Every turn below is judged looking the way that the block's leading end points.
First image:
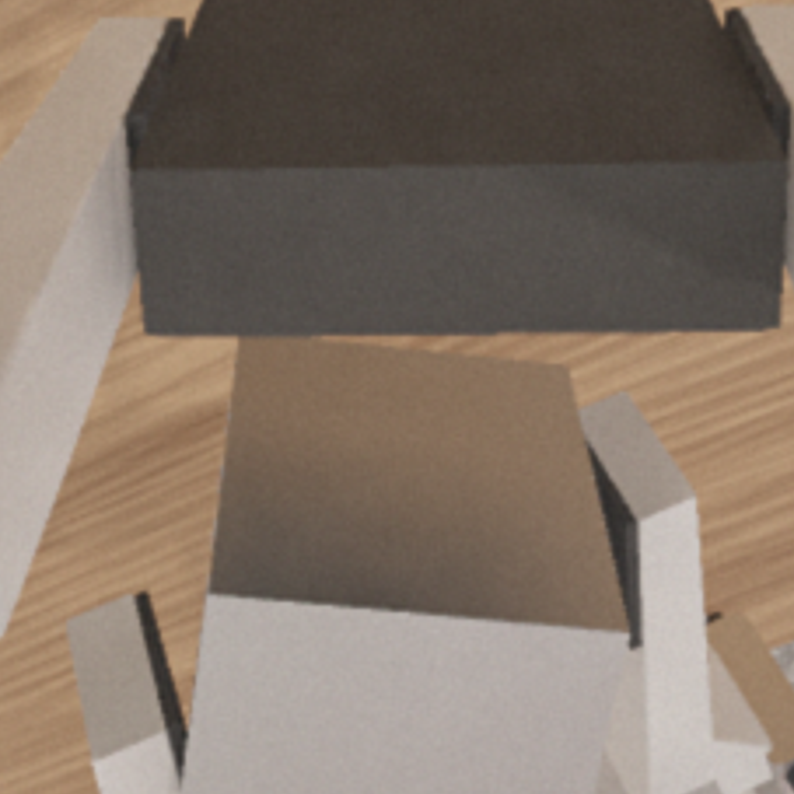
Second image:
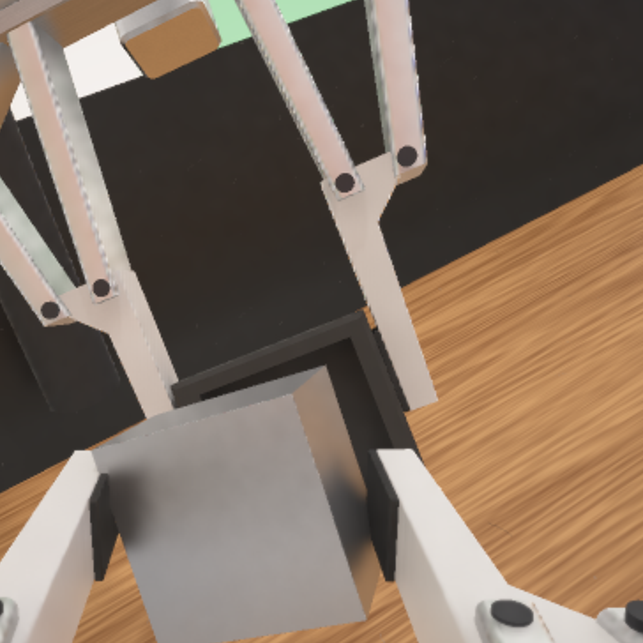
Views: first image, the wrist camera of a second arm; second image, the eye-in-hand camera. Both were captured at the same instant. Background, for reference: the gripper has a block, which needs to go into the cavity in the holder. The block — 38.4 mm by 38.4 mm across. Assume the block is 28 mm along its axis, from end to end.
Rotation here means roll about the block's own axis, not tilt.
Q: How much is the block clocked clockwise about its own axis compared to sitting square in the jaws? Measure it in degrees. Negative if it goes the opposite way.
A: -19

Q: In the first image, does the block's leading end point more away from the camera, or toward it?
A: toward

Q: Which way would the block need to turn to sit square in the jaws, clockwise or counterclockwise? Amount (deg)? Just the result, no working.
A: 19° clockwise
